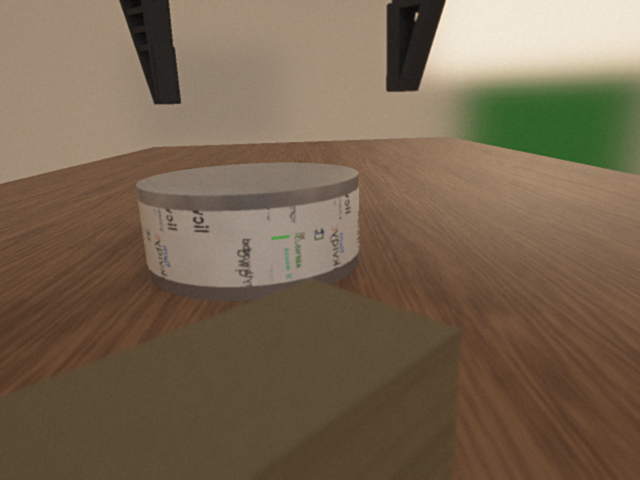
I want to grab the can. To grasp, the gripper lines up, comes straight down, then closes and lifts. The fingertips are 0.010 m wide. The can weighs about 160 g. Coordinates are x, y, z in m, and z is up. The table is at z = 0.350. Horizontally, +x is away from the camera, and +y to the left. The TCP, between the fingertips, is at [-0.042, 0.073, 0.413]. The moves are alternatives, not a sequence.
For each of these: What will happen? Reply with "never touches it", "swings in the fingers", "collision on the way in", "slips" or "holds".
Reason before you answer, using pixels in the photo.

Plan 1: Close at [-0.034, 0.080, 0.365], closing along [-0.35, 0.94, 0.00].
Open fingertips: [118, 239] and [370, 209]
Their height above the table: 0.015 m
Way in: clear.
The fingers overlap it by 0.020 m from their tips.
Width at the pads: 0.084 m
Once gripped, the pads press on it head-on.
Weight: about 160 g
Center of mass: [254, 218], 0.002 m horizontally from the middle of where it's gripped
The pads can hold that.
Answer: holds

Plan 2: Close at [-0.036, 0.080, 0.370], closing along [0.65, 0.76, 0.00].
Open fingertips: [180, 198] and [358, 230]
Their height above the table: 0.020 m
Way in: clear.
The fingers overlap it by 0.015 m from their tips.
Width at the pads: 0.084 m
Once gripped, the pads press on it head-on.
Weight: about 160 g
Center of mass: [254, 218], 0.001 m horizontally from the middle of where it's gripped
The pads can hold that.
Answer: holds

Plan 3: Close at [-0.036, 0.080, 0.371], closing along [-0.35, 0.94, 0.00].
Open fingertips: [112, 225] and [370, 197]
Their height above the table: 0.021 m
Way in: clear.
The fingers overlap it by 0.014 m from their tips.
Width at the pads: 0.084 m
Once gripped, the pads press on it head-on.
Weight: about 160 g
Center of mass: [254, 218], 0.001 m horizontally from the middle of where it's gripped
The pads can hold that.
Answer: holds

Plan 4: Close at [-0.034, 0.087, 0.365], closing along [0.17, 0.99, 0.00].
Open fingertips: [121, 222] and [365, 224]
Their height above the table: 0.015 m
Way in: clear.
The fingers overlap it by 0.020 m from their tips.
Width at the pads: 0.085 m
Once gripped, the pads press on it head-on.
Weight: about 160 g
Center of mass: [254, 218], 0.001 m horizontally from the middle of where it's gripped
The pads can hold that.
Answer: holds

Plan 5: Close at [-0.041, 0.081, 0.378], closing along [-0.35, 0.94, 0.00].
Open fingertips: [102, 208] and [370, 182]
Their height above the table: 0.028 m
Way in: clear.
The fingers overlap it by 0.007 m from their tips.
Width at the pads: 0.084 m
Once gripped, the pads press on it head-on.
Weight: about 160 g
Center of mass: [254, 218], 0.004 m horizontally from the middle of where it's gripped
The pads can hold that.
Answer: holds
